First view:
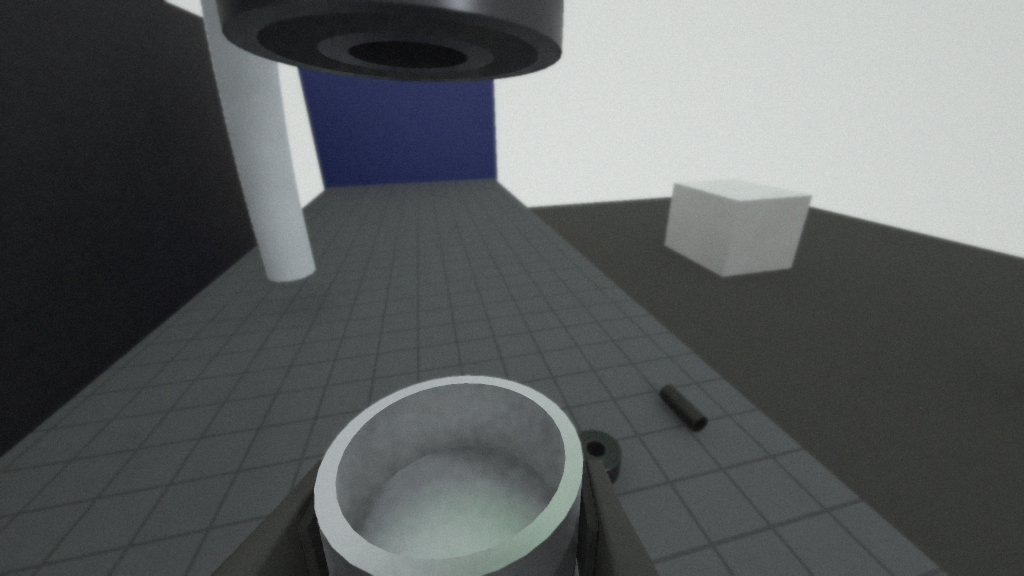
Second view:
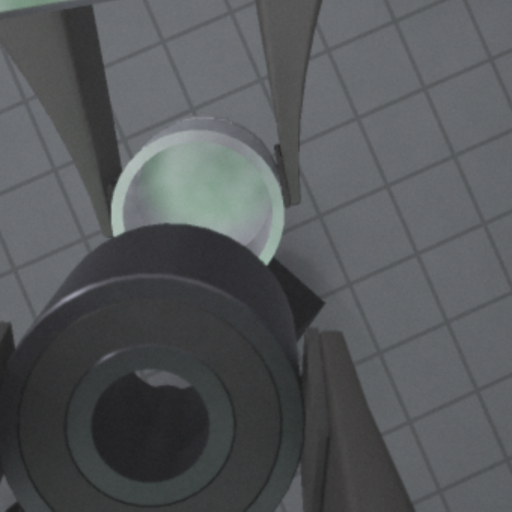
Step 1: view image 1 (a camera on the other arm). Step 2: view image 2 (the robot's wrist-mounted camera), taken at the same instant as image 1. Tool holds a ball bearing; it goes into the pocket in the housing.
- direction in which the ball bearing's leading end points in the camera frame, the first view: [0.00, 0.95, 0.32]
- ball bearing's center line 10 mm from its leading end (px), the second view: x=160, y=388
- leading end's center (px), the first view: x=410, y=56
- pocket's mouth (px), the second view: x=197, y=215
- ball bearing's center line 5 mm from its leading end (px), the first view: x=406, y=7
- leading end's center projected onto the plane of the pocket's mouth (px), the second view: x=206, y=212
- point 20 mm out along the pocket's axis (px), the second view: x=188, y=246

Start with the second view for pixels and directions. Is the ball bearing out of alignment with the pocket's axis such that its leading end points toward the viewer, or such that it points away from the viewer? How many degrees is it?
0.1° away
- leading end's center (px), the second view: x=172, y=344

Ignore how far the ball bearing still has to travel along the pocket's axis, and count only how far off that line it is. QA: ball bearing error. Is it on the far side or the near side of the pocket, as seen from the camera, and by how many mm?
Near side, 1 mm
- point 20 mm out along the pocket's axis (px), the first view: x=449, y=342
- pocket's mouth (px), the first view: x=455, y=447
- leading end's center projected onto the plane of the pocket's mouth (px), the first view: x=441, y=449
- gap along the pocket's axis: 59 mm

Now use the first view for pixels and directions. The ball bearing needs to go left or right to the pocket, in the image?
Right

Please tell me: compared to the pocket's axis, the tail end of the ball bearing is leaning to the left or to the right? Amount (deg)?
0.1° left

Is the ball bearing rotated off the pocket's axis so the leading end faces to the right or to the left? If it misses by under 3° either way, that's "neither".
neither
